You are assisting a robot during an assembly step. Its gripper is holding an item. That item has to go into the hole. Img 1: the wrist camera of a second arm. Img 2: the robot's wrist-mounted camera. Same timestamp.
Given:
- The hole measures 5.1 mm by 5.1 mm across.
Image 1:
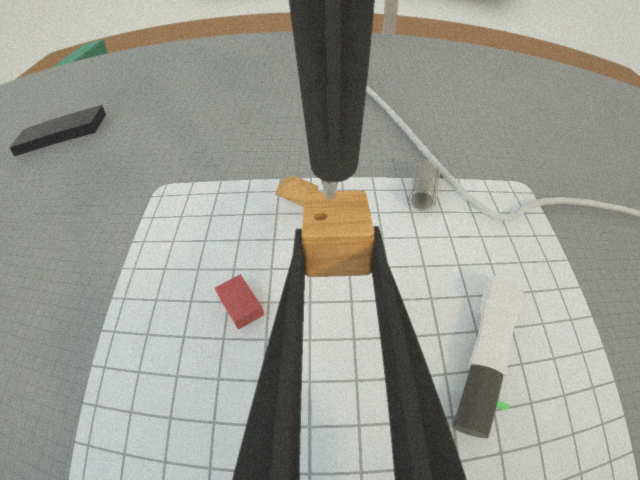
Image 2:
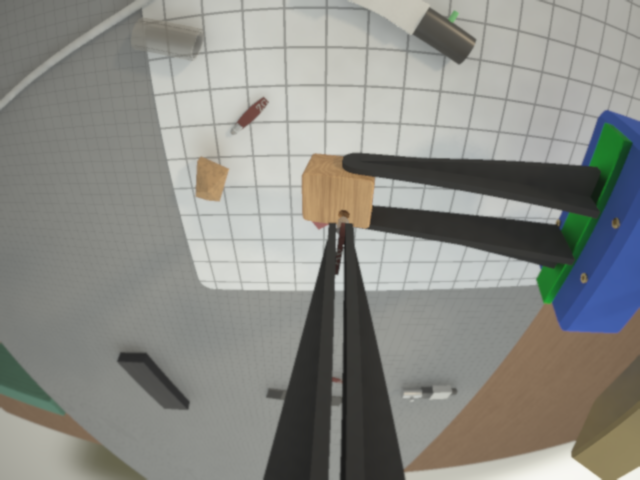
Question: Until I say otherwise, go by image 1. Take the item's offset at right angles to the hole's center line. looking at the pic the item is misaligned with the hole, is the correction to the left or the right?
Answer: to the left
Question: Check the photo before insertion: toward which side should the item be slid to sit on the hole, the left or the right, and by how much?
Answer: The left, 3.7 mm
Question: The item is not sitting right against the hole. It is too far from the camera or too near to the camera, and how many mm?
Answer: Too near to the camera, by 1.0 mm.
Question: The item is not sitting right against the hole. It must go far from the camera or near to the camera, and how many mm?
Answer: Far from the camera, by 1.0 mm.
